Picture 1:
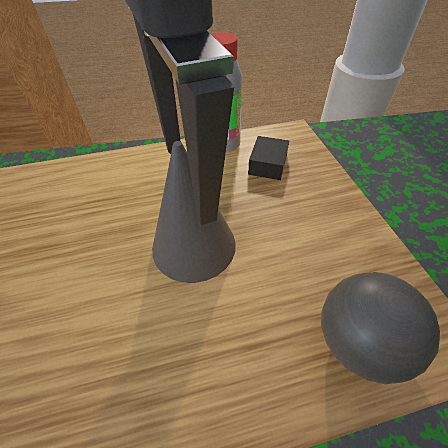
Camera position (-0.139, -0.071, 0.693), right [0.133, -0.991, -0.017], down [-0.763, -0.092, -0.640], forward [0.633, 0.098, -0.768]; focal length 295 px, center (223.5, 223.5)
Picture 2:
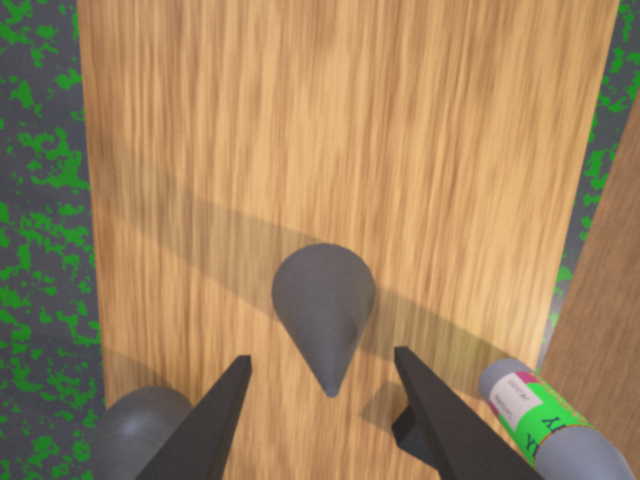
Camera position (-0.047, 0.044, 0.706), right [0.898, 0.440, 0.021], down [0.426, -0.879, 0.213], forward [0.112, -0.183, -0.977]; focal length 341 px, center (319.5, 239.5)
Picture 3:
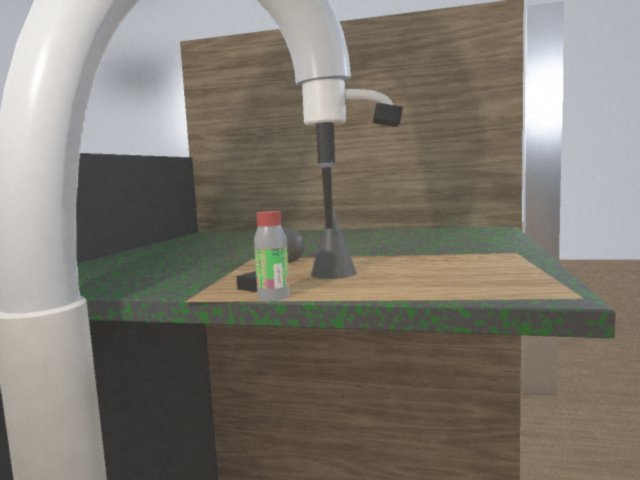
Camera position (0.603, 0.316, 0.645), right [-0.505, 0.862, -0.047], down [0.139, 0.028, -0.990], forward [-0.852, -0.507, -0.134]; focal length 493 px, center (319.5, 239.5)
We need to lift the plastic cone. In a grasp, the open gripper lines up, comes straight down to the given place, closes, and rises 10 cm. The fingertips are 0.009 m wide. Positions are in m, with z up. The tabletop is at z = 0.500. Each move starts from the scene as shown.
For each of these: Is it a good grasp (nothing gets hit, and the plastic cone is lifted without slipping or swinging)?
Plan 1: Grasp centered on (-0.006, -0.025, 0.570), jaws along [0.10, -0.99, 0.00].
Yes
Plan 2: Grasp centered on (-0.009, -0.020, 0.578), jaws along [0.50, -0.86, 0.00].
Yes
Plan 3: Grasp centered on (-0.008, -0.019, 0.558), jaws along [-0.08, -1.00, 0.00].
Yes
